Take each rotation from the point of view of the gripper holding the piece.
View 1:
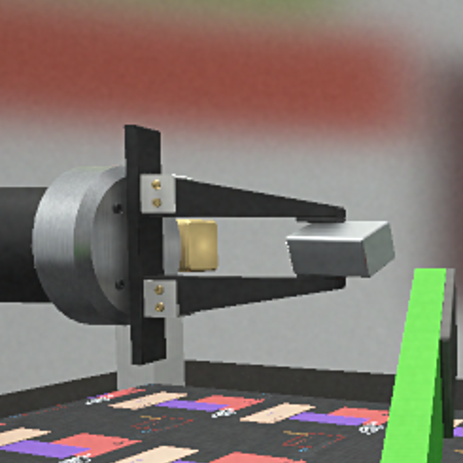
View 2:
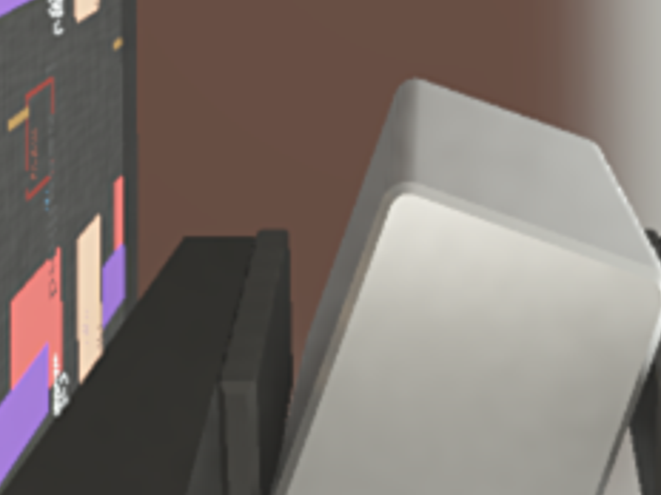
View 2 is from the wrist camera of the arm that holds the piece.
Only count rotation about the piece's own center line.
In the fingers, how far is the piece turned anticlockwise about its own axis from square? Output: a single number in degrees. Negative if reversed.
-19.9
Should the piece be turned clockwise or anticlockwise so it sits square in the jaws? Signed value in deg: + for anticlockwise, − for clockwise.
19.9
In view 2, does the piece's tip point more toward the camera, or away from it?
away
